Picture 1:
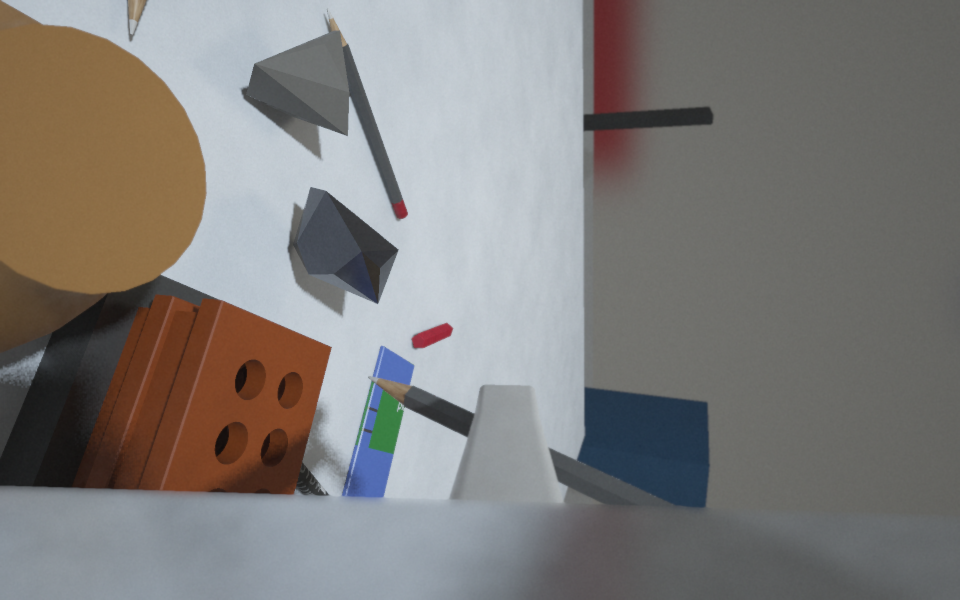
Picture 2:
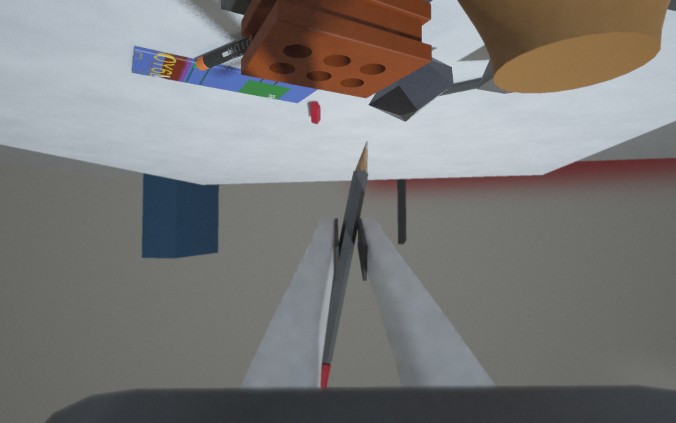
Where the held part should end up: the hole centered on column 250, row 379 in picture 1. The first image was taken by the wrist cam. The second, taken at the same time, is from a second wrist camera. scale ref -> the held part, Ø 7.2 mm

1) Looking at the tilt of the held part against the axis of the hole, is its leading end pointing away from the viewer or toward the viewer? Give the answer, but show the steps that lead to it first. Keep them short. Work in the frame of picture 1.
If it were straight, the held part would be seen about 58° from end-on
It's seen about 55° from end-on
Its tail end leans 58 - 55 = 3° toward the viewer, so its leading end points away from the viewer
Answer: away

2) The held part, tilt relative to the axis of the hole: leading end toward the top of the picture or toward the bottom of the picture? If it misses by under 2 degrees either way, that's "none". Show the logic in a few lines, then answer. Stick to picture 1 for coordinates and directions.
Leading end at (368, 376)
50 mm back along its center line: (519, 448)
If it were straight, that would be at (534, 399)
The difference has a component of 50.2 px toward the bottom of the picture
At about 4.04 px/mm, that's 50.2 / 4.04 = 12.4 mm
Its tail end leans asin(12.4 / 50) = 14° that way, so its leading end points toward the top of the picture
Answer: up

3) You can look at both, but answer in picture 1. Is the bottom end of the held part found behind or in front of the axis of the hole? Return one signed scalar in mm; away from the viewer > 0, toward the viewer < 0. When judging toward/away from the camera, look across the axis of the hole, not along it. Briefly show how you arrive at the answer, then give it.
Picture 1: leading end at (368, 376), hole at (250, 379)
Picture 2: leading end at (367, 141), hole at (372, 69)
Let g be the gap along the axis, d the offset away from picture 1's camera, and s the offset downward in picture 1
s ≈ -5.4 mm
In picture 1 it looks 31.0 mm out along the axis: 0.73 g + 0.68 d + 0.02 s = 31.0
In picture 2 it looks 31.8 mm out along the axis: 0.92 g + 0.35 d - 0.18 s = 31.8
Solving: g = 27.2 mm, d = 16.5 mm
Answer: 16.5
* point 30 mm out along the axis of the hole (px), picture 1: (340, 393)
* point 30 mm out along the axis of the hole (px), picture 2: (373, 138)
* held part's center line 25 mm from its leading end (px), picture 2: (357, 191)
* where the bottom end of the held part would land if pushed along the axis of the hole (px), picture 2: (366, 84)
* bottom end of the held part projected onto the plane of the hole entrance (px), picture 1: (293, 366)

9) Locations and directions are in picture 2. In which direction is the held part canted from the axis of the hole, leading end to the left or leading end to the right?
right

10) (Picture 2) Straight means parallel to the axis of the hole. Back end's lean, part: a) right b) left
b
